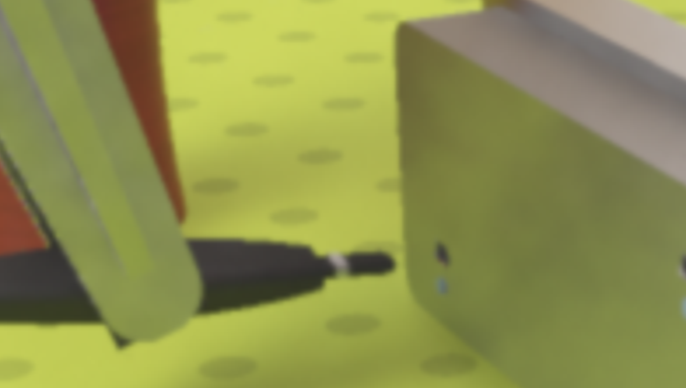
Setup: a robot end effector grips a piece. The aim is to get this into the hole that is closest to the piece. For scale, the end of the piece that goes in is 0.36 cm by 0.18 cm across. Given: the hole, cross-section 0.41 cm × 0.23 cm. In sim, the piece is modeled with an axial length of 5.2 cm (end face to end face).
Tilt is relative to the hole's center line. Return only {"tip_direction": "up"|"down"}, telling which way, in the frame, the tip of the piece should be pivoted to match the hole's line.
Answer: {"tip_direction": "up"}
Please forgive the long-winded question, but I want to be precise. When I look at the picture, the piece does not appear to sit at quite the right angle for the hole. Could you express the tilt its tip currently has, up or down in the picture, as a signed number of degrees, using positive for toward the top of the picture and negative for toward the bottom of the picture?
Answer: -6°
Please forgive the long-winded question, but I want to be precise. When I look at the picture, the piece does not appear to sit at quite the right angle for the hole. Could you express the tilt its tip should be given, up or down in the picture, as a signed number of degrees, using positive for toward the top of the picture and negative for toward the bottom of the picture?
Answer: +6°
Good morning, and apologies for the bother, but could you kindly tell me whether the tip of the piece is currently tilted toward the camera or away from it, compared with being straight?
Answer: Away
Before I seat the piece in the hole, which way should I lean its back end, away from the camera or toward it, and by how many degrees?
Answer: Away from the camera, by 5 degrees.
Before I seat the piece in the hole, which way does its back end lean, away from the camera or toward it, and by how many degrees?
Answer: Toward the camera, by 5 degrees.
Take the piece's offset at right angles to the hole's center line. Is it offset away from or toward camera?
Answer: Toward
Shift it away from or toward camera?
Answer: Away
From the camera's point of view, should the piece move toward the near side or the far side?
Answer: Toward the far side.
